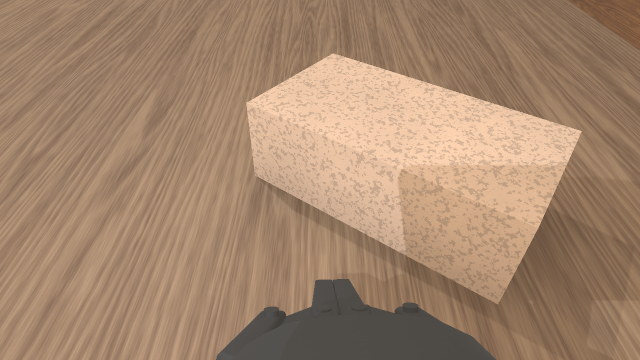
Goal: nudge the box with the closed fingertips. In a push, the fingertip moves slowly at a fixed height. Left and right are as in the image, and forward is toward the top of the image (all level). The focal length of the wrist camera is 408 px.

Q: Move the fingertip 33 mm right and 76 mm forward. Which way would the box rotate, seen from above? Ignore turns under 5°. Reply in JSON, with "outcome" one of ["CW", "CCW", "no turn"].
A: {"outcome": "no turn"}

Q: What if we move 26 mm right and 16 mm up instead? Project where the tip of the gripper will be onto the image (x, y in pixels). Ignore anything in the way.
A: (405, 280)

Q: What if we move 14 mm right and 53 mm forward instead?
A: (358, 207)

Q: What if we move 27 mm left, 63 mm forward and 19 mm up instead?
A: (272, 163)
